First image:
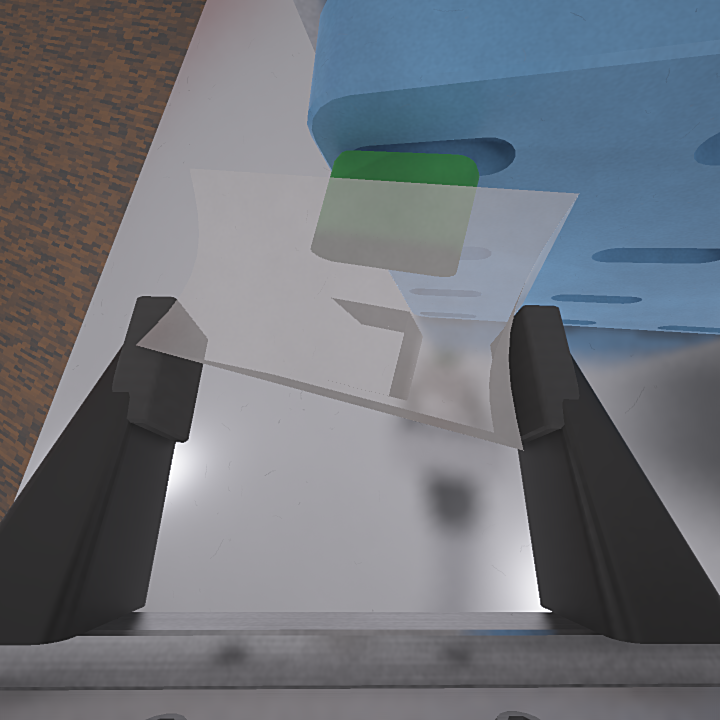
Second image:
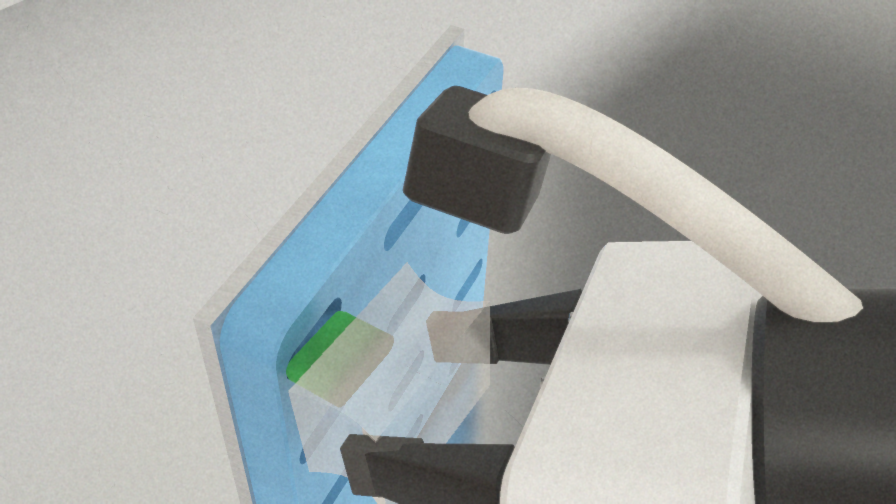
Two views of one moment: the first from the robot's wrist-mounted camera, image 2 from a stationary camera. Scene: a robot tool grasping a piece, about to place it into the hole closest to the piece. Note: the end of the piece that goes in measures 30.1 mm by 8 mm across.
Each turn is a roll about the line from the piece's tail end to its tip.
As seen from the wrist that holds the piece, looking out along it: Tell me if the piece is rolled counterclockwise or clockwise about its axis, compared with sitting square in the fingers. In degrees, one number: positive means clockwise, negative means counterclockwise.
-18
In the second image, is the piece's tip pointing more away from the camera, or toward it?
Away
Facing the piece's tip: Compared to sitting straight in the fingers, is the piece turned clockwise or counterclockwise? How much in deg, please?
Clockwise, 18°
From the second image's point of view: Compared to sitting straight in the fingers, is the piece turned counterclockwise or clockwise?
Counterclockwise
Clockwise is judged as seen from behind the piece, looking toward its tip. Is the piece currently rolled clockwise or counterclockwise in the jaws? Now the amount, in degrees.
Counterclockwise, 18°
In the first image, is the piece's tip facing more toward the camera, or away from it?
Away
